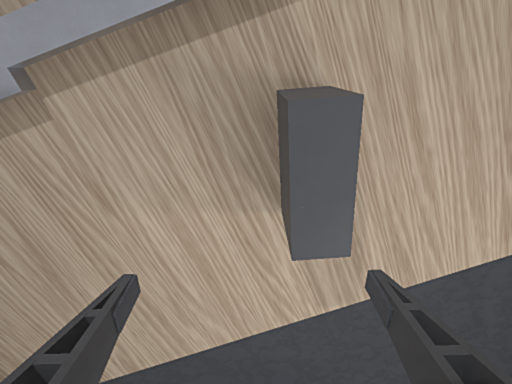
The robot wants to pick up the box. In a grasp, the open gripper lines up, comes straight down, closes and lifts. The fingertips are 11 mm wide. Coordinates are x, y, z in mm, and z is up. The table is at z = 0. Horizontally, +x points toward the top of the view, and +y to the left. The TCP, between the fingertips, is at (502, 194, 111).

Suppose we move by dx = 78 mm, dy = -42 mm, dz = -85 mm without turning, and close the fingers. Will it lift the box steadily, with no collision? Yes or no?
Yes

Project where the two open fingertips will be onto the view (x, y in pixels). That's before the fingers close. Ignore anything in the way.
(231, 92) and (400, 90)

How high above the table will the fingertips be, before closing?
27 mm

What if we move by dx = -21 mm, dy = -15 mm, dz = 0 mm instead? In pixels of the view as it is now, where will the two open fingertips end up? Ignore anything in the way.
(175, 314) and (387, 309)
